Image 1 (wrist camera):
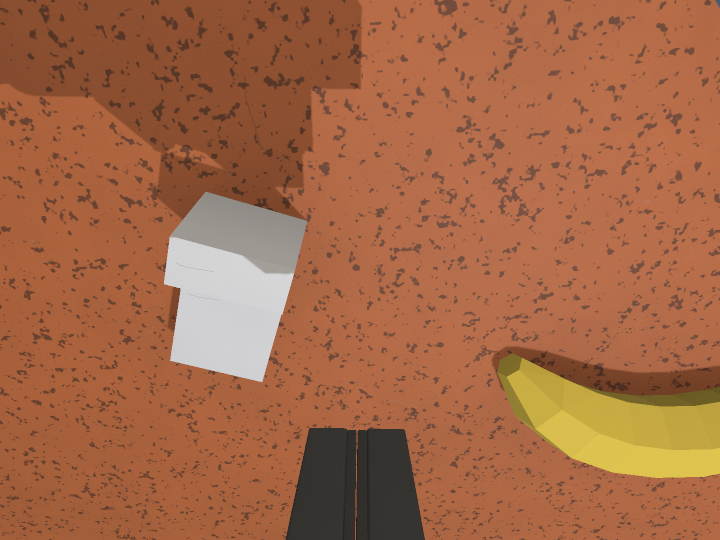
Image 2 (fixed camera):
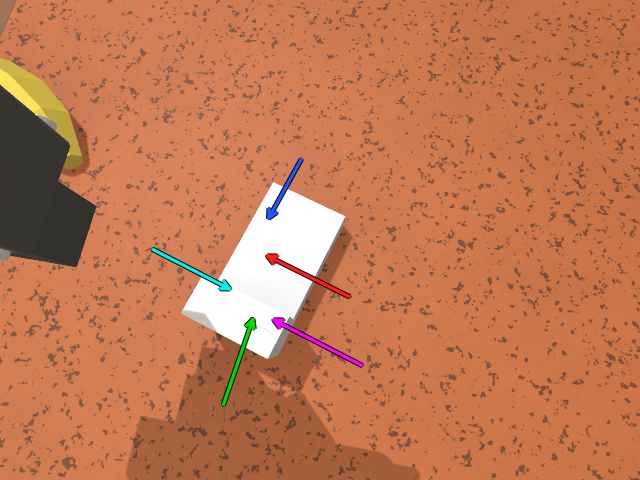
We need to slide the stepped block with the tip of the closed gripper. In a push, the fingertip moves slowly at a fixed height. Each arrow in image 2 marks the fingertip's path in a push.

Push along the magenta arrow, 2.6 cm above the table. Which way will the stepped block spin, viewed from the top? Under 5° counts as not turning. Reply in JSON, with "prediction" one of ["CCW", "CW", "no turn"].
{"prediction": "CW"}
